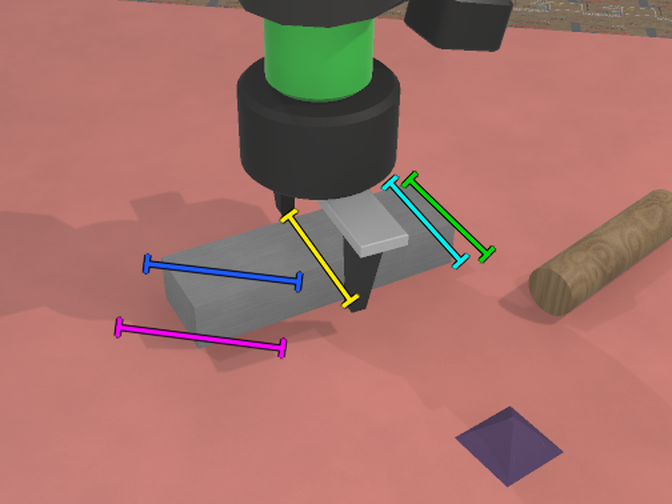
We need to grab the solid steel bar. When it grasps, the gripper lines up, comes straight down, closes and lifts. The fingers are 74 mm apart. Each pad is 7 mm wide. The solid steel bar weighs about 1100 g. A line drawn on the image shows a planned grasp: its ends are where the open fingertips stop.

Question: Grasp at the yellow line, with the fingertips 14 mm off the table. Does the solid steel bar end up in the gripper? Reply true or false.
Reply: true
